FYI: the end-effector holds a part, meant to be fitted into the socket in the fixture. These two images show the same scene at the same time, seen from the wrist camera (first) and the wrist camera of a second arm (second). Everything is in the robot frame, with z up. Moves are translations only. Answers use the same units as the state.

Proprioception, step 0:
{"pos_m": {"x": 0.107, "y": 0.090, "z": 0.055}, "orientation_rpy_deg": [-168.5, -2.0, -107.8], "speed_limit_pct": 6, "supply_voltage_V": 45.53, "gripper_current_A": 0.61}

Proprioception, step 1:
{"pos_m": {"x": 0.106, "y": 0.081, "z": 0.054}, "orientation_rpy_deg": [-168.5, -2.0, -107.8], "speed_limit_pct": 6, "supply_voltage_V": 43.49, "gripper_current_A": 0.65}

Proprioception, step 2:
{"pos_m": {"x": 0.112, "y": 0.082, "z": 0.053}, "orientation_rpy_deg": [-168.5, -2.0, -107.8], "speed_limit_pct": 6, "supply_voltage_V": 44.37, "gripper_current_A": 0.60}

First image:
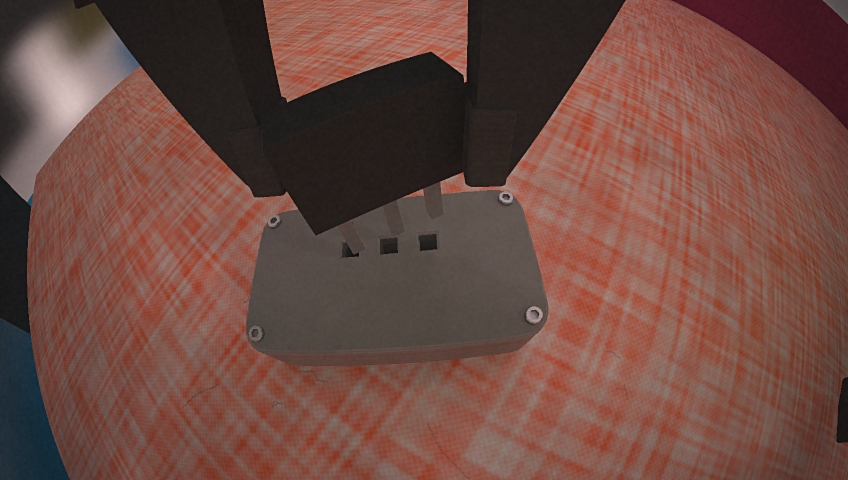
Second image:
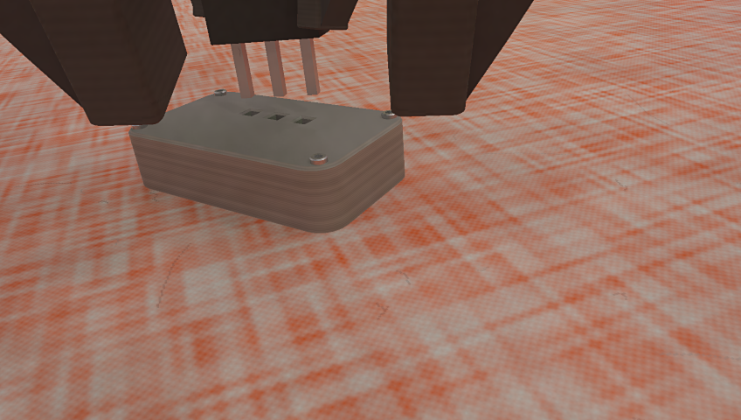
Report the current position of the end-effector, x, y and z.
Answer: {"x": 0.112, "y": 0.082, "z": 0.053}

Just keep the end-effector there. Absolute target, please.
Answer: {"x": 0.112, "y": 0.082, "z": 0.053}

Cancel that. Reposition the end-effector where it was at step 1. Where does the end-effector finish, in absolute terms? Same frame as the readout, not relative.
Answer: {"x": 0.106, "y": 0.081, "z": 0.054}

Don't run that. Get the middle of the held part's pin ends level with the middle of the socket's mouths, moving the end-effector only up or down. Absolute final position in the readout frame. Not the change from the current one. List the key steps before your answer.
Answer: Now at {"x": 0.112, "y": 0.082, "z": 0.053}
Move by {"x": 0.000, "y": 0.000, "z": -0.008}
x: 0.112 + 0.000 = 0.112
y: 0.082 + 0.000 = 0.082
z: 0.053 - 0.008 = 0.045
So: {"x": 0.112, "y": 0.082, "z": 0.045}

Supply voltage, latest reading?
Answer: 44.37 V
